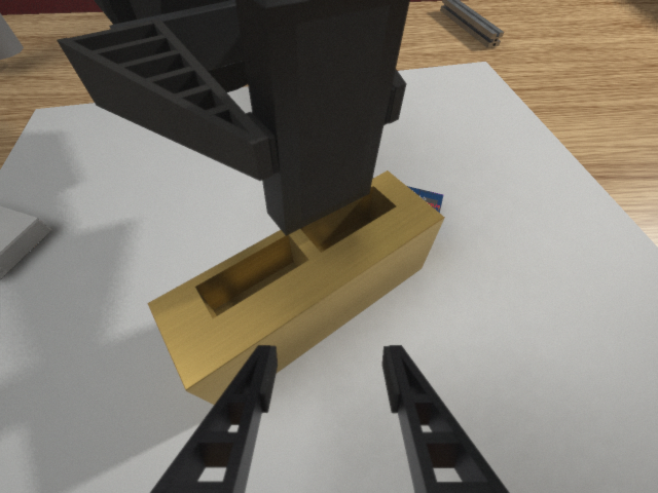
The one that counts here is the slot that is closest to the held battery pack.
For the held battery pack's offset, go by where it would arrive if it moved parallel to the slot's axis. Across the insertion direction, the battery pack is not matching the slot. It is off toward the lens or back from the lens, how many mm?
Toward the lens, 8.0 mm.

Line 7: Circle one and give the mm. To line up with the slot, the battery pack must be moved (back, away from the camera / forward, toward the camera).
Back, away from the camera, 8.0 mm

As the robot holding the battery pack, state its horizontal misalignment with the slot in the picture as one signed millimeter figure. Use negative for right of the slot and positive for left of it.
+14.1 mm

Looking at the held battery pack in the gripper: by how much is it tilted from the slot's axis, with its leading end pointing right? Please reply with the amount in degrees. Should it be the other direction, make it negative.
-4

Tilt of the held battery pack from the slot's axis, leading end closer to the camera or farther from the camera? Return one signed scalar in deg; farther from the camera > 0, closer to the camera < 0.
-3

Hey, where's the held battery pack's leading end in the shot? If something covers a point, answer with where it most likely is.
[320, 204]

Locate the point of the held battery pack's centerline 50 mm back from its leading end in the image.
[324, 97]

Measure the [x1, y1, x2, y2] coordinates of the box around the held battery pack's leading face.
[269, 178, 366, 235]

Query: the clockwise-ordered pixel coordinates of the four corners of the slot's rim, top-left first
[299, 227], [373, 185], [396, 206], [321, 252]

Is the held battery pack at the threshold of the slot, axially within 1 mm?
No

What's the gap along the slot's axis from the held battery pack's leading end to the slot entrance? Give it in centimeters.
1.83 cm

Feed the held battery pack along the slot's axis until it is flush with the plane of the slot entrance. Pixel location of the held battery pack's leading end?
[321, 229]

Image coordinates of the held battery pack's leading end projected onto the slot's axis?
[350, 191]

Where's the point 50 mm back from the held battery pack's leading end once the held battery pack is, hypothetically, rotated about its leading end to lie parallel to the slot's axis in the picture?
[314, 101]
